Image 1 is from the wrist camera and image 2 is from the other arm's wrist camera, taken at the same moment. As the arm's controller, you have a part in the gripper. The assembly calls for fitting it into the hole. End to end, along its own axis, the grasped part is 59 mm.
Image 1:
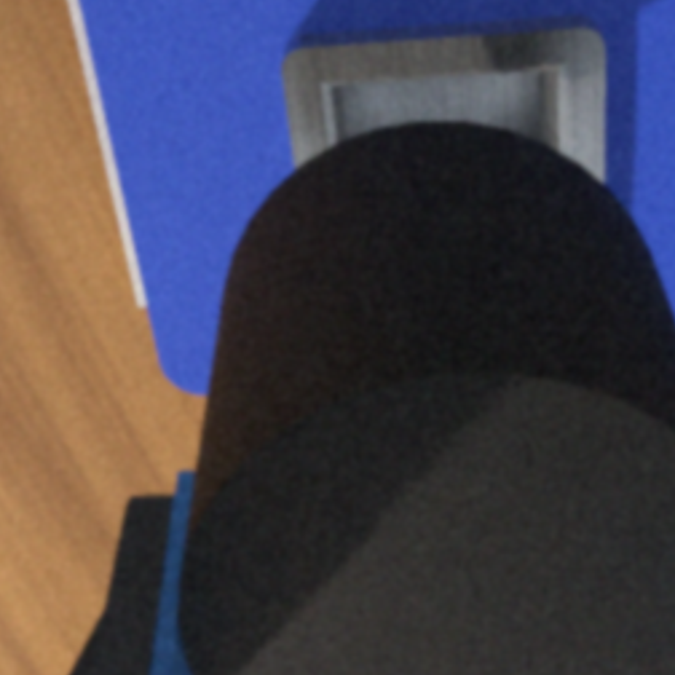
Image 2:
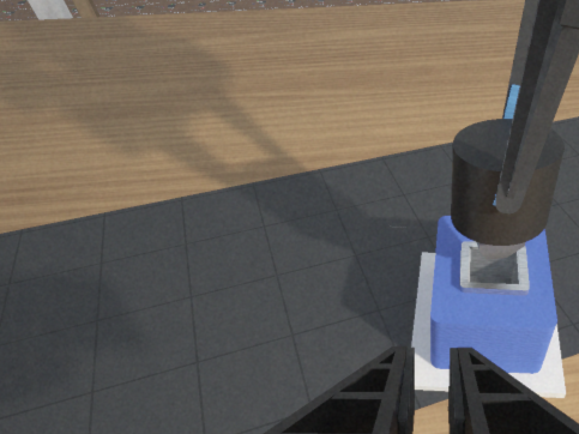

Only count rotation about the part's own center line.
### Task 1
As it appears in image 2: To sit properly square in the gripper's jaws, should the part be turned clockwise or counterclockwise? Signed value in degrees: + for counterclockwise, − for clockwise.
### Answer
-15
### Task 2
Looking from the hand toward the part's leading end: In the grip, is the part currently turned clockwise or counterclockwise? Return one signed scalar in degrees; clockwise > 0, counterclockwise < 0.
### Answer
-15
